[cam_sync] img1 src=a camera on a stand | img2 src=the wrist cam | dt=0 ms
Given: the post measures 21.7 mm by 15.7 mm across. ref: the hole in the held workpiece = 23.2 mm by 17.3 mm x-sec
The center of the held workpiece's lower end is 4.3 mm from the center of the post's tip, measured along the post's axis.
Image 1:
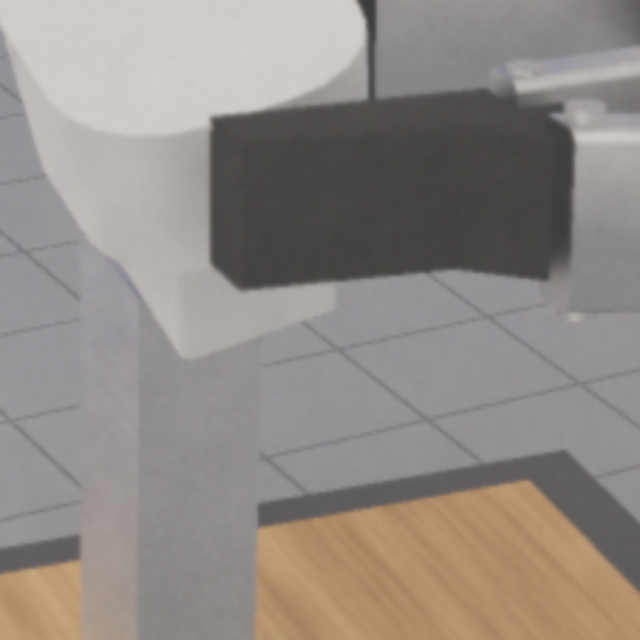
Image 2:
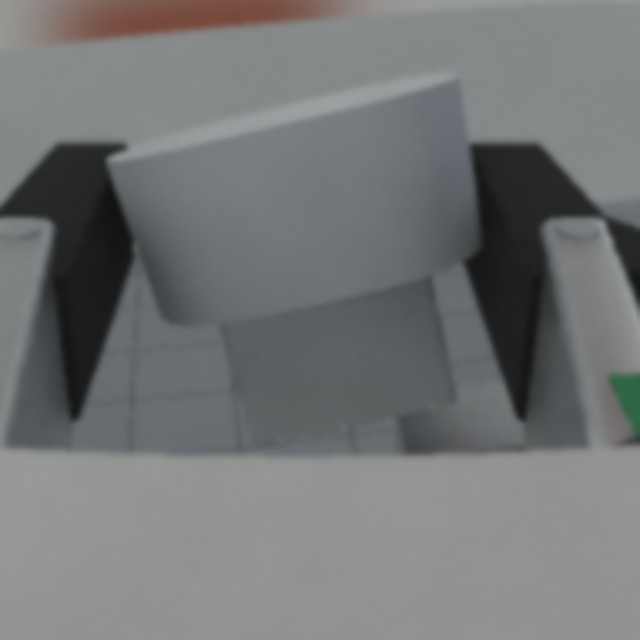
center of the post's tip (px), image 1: (170, 256)
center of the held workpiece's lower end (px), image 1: (224, 276)
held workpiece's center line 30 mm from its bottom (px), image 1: (189, 72)
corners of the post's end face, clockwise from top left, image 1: (80, 230), (200, 215), (262, 281), (139, 299)
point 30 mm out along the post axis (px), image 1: (172, 27)
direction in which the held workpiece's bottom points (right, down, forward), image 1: [0.02, 0.78, 0.63]
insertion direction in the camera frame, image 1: [-0.09, 0.91, 0.40]
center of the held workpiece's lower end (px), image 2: (353, 399)
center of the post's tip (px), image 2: (480, 414)
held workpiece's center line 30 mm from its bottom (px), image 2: (298, 175)
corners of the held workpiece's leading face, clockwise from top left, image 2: (261, 393), (442, 353), (459, 403), (250, 449)
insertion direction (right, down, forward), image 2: [0.06, 0.94, 0.33]
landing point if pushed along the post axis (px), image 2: (354, 426)
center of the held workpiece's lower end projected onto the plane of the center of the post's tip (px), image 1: (223, 309)
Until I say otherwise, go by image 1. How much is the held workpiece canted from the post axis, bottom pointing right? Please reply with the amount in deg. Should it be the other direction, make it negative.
8
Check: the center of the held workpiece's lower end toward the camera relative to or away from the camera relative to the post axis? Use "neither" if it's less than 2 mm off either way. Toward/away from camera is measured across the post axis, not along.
toward
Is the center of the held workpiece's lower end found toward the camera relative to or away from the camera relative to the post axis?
toward
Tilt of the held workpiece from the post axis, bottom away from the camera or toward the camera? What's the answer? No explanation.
away
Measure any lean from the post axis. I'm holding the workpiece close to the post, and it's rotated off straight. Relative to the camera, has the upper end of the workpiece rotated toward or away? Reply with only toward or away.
toward
